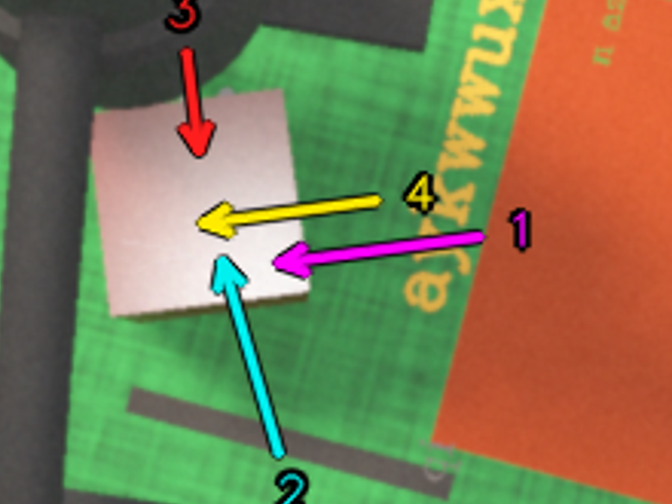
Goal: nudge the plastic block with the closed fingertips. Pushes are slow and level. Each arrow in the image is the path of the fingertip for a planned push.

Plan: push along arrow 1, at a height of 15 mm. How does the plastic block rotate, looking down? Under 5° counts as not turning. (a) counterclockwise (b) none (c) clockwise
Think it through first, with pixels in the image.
The push goes from (479, 236) to (280, 263).
In the image, it goes mostly left.
The center of mass is at (205, 214). Projected to the push's height, it's at (209, 220).
The push's line passes below the center of mass.
Pushing left, below the center of mass, turns it clockwise.
Answer: c
